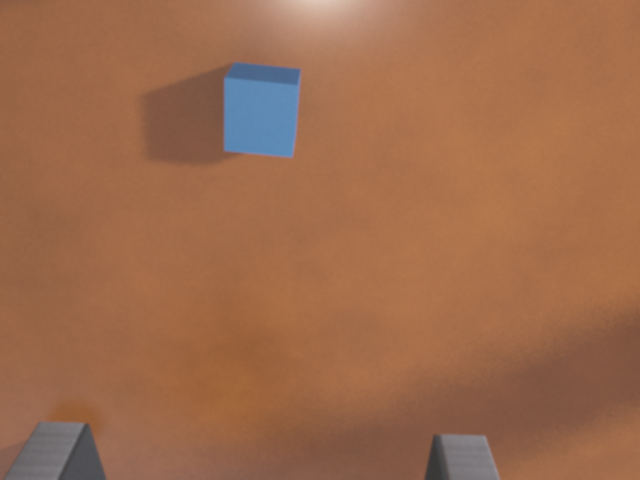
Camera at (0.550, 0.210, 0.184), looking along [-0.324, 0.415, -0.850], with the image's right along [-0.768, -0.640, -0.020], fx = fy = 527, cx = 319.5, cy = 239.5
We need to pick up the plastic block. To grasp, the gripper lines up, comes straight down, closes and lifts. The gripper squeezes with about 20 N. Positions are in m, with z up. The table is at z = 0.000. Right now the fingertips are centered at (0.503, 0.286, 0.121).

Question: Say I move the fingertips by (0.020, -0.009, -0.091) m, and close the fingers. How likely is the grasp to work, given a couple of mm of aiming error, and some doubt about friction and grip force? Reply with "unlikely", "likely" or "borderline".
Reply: unlikely

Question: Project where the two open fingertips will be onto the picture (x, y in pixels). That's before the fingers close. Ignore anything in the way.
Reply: (163, 165) and (359, 171)

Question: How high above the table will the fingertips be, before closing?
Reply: 0.031 m

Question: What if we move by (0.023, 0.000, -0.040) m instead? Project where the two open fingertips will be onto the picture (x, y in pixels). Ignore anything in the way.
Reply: (74, 270) and (332, 278)

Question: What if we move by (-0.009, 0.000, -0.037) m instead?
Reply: (186, 346) and (430, 353)

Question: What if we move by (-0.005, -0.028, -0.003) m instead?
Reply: (206, 373) and (559, 384)

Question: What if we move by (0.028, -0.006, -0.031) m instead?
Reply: (50, 267) and (334, 275)
